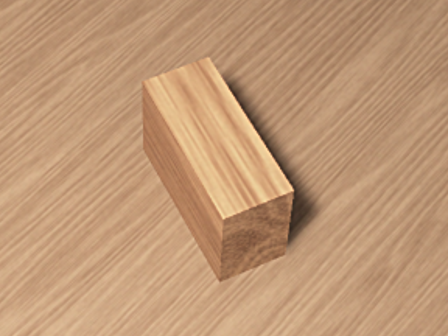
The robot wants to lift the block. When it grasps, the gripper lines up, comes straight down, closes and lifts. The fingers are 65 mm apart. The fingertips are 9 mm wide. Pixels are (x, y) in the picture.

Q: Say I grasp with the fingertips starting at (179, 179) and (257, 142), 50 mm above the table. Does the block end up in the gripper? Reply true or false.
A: true
